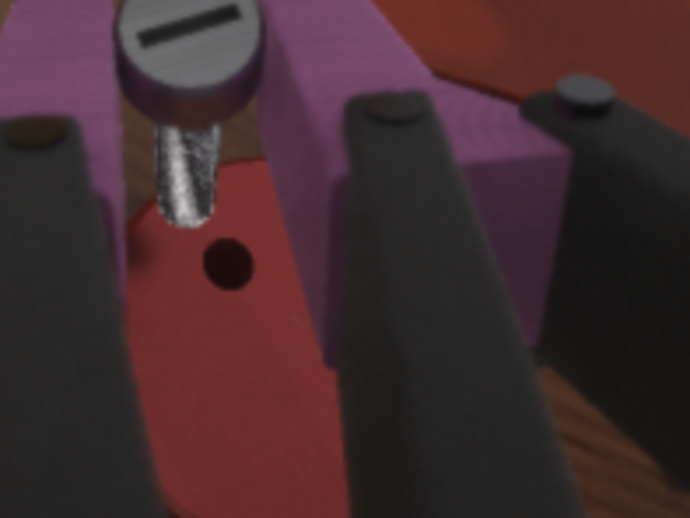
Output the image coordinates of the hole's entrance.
(228, 264)
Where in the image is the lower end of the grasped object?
(186, 202)
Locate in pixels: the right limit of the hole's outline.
(254, 266)
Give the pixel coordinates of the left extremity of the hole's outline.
(202, 261)
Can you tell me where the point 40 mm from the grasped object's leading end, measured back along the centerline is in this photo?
(189, 54)
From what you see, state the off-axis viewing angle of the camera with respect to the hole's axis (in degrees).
27 degrees
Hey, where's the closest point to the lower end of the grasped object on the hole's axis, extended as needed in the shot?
(260, 241)
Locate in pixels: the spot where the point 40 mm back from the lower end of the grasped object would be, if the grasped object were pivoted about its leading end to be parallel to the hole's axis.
(318, 77)
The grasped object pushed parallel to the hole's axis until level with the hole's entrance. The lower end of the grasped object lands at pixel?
(159, 227)
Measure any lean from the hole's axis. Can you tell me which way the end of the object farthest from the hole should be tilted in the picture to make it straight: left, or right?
Right
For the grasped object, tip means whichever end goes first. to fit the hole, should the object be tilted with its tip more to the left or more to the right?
left
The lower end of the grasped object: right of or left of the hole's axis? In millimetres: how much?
left, 10.9 mm
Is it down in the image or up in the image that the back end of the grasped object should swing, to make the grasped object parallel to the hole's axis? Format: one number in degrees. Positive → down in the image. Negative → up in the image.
2
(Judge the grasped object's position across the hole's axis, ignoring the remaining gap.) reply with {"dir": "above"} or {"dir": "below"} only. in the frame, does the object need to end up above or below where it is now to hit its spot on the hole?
{"dir": "below"}
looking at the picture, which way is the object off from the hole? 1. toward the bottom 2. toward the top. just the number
2
